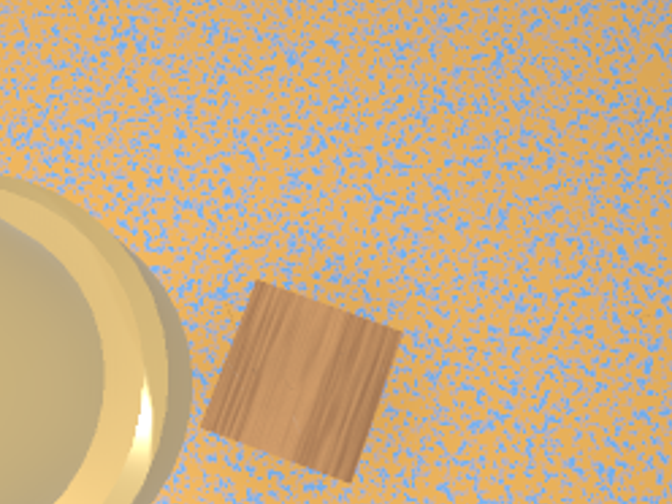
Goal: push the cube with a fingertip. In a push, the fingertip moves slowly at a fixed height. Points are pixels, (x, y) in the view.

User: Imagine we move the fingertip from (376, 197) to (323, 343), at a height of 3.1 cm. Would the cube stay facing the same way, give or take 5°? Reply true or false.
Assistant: true
